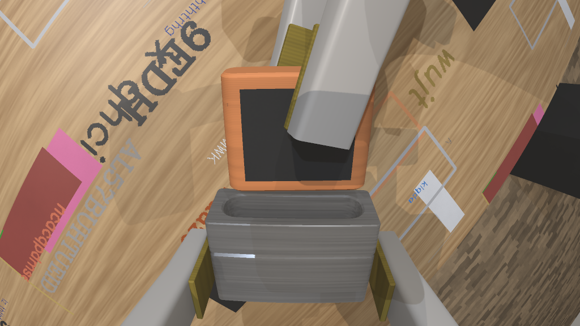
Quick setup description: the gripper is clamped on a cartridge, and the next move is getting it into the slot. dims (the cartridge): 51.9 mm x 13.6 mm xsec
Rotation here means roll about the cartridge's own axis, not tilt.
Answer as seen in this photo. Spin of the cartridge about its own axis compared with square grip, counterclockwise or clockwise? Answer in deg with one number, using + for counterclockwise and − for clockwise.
-18
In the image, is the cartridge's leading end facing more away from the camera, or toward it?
away
